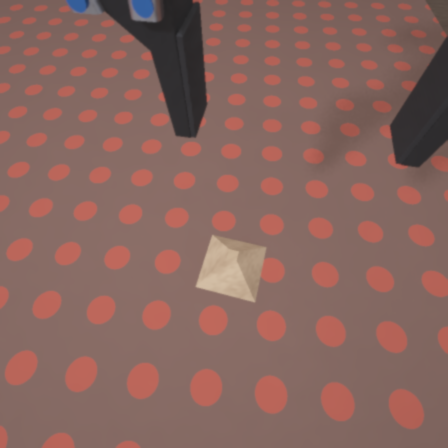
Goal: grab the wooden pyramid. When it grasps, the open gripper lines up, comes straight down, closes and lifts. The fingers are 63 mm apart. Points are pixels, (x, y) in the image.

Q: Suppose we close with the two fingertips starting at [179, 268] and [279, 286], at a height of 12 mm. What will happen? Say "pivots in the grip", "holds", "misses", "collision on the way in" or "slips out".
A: slips out
